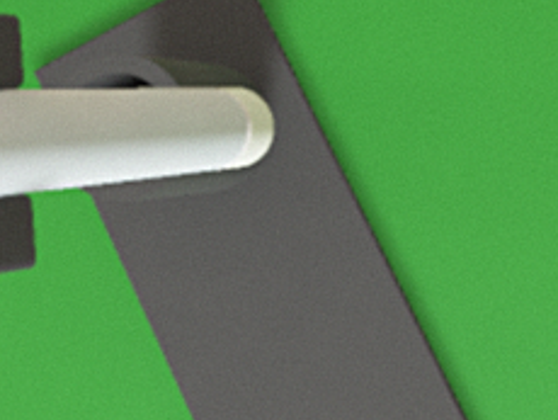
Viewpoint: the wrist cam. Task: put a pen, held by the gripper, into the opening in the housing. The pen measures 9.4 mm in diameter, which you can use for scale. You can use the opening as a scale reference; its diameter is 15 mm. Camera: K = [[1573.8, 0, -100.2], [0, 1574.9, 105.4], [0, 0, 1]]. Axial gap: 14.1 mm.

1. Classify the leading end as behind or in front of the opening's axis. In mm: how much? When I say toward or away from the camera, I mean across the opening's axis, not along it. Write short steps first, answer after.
Leading end at [238, 126], opening at [117, 127]
Gap along the axis ≈ 14.1 mm
Pushed straight in, it lands at [269, 126]
Its miss has a component of 151.1 px toward the viewer
Scale that way ≈ 7.3 px/mm
Offset = 151.1 / 7.3 = 20.7 mm
Answer: In front, 20.7 mm
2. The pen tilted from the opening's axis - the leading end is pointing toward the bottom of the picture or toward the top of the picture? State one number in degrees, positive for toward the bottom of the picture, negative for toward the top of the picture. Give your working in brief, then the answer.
Leading end at [238, 126]
50 mm back along its center line: [48, 139]
If it were straight, that would be at [89, 126]
The difference has a component of 13.0 px toward the bottom of the picture
At about 10.58 px/mm, that's 13.0 / 10.58 = 1.2 mm
Its rear end leans asin(1.2 / 50) = 1° that way, so its leading end points toward the top of the picture
Answer: -1
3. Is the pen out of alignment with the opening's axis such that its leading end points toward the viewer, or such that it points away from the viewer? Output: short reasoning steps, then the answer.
If it were straight, the pen would be seen about 16° from end-on
It's seen about 21° from end-on
Its rear end leans 21 - 16 = 5° away from the viewer, so its leading end points toward the viewer
Answer: Toward
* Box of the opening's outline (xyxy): [66, 72, 170, 182]
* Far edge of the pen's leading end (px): [210, 126]
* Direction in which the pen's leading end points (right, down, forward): [0.54, -0.01, 0.84]
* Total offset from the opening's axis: 20.7 mm
